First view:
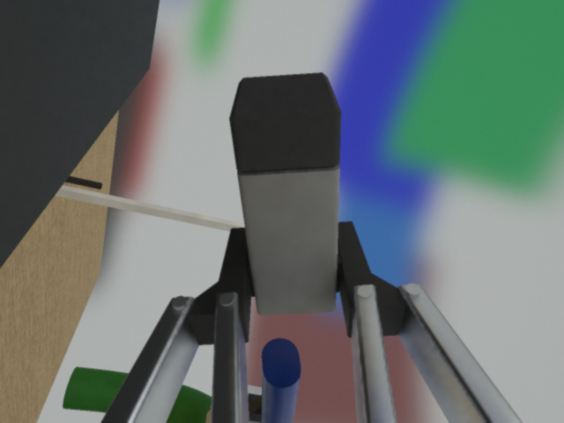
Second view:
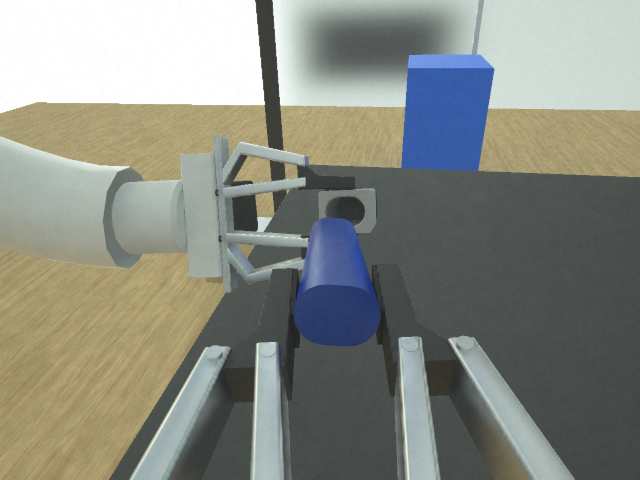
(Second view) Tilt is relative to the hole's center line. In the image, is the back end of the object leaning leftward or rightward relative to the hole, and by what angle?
Rightward, 9°
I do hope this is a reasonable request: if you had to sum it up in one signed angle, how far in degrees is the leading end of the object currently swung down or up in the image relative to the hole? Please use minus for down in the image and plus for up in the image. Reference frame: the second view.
+5°
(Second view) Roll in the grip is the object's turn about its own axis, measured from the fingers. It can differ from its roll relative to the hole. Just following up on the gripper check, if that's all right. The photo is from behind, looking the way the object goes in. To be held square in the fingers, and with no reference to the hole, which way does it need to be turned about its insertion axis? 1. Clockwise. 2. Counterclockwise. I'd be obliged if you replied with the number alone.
2
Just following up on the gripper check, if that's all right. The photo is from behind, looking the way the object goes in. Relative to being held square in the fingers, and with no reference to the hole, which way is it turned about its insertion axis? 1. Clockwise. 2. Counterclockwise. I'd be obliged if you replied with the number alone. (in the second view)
1
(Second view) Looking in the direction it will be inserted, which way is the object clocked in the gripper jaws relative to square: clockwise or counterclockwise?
Clockwise
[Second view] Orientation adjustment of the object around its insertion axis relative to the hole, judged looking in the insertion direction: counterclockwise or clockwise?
counterclockwise
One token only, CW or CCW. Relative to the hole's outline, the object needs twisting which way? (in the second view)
CCW
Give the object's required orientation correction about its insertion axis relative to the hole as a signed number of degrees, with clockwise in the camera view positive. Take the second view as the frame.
-6°
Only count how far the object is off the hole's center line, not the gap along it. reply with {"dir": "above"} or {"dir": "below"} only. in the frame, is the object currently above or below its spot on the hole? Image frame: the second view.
{"dir": "below"}
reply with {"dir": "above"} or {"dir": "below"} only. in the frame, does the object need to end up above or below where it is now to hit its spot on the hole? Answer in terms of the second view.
{"dir": "above"}
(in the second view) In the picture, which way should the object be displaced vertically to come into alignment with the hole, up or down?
Up
